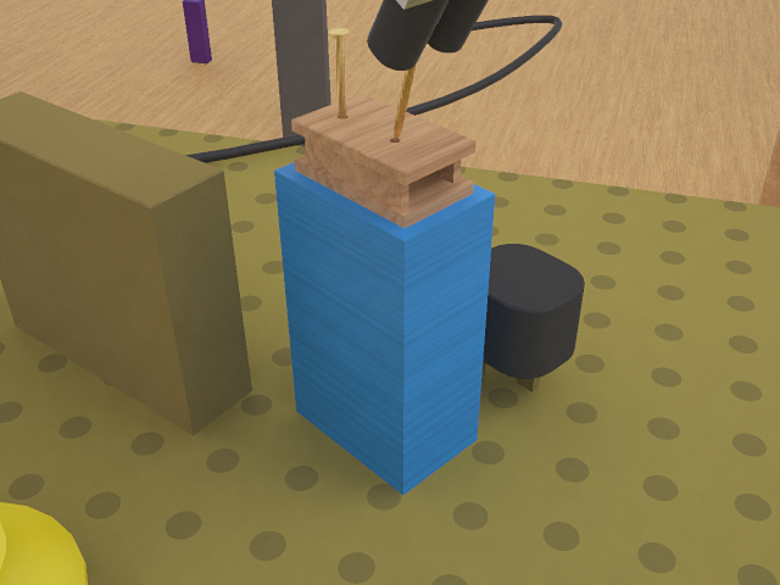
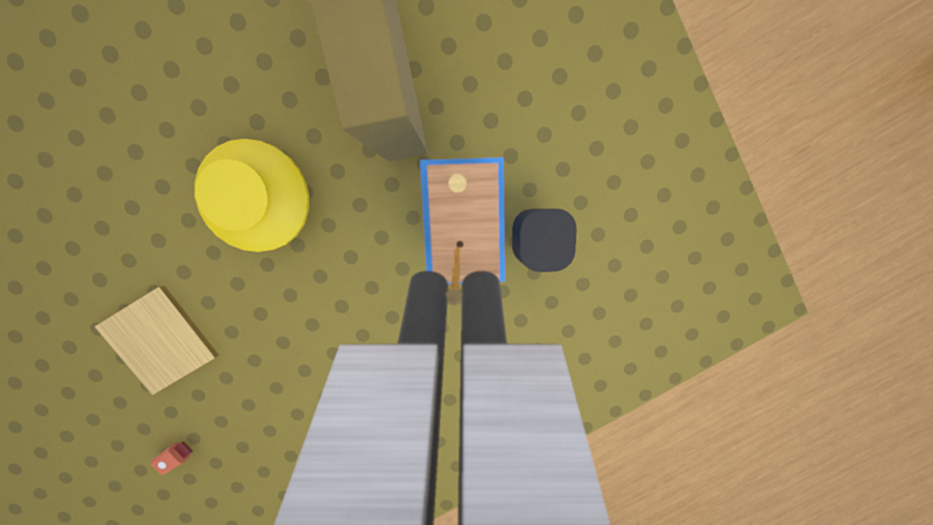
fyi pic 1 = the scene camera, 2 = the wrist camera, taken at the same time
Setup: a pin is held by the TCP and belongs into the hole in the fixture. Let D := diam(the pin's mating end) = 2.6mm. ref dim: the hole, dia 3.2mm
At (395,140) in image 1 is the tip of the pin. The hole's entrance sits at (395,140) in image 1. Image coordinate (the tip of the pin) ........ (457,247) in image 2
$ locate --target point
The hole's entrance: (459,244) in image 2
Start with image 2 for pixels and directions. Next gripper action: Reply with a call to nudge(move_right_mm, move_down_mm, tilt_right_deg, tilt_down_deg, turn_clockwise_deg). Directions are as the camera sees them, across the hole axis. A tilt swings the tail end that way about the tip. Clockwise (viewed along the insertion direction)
nudge(0.9, -1.1, 1, -16, 0)
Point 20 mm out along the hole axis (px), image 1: (394,72)
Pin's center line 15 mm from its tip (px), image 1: (404,97)
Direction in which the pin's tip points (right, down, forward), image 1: [-0.16, 0.66, 0.74]
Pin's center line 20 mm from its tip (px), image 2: (456,268)
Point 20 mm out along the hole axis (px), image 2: (460,250)
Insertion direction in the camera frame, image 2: [-0.02, -0.17, 0.99]
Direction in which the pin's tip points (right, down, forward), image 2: [0.00, -0.43, 0.90]
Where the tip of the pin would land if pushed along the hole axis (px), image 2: (457,247)
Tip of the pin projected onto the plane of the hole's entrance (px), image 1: (395,142)
